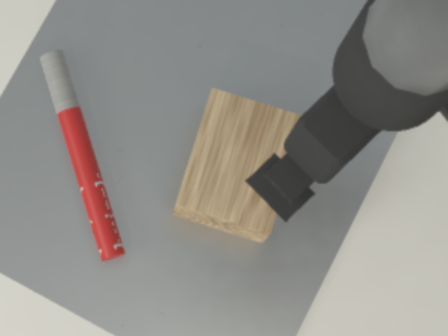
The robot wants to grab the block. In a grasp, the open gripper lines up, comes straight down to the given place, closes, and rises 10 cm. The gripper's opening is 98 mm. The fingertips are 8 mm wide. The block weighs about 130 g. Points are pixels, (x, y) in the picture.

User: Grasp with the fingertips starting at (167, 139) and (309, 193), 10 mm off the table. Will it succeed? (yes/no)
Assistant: yes
